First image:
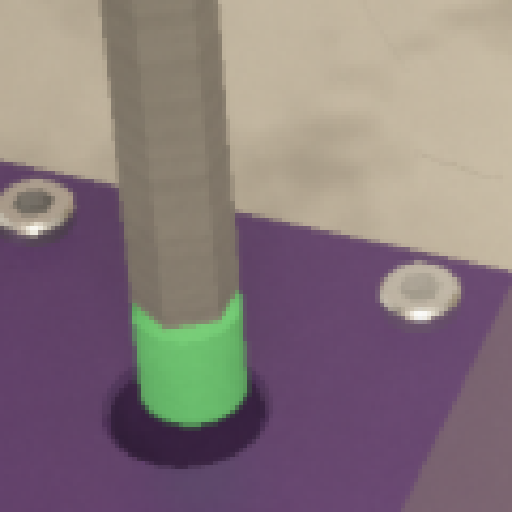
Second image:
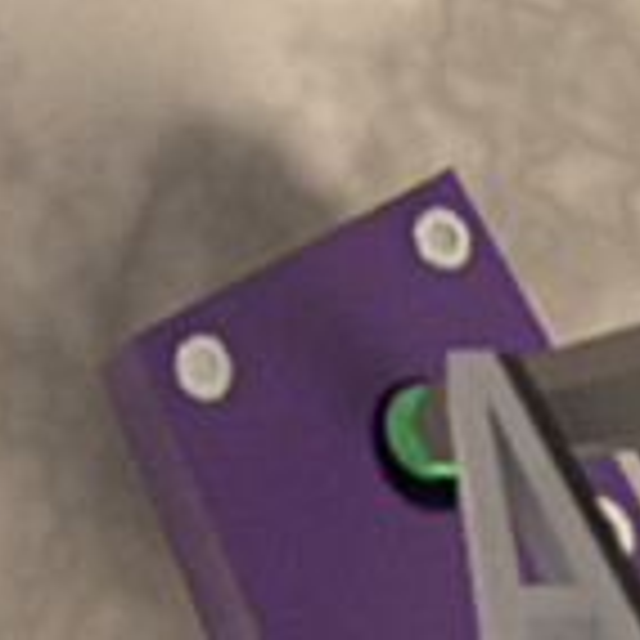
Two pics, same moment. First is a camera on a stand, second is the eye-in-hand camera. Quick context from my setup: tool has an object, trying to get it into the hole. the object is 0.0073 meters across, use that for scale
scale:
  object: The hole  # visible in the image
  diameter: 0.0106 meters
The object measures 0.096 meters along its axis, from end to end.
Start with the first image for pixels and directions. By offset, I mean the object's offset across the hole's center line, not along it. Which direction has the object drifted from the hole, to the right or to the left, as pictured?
It has drifted to the right.
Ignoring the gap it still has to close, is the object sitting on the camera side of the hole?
No
